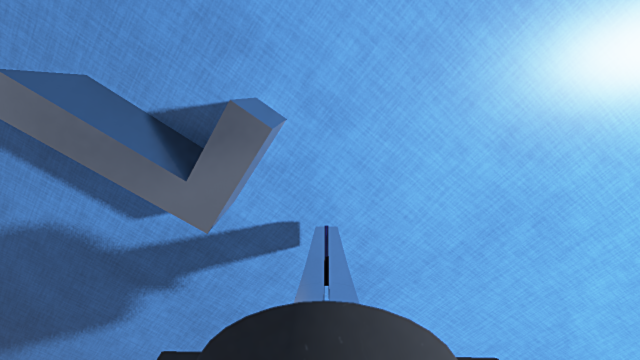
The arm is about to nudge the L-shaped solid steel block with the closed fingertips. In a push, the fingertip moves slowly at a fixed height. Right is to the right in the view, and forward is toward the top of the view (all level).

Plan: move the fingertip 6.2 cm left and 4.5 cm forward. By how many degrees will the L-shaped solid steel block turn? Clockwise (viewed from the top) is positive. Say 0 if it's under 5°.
0

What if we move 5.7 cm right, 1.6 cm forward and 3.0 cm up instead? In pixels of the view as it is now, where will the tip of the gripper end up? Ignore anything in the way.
[461, 250]

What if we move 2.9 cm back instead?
[326, 278]
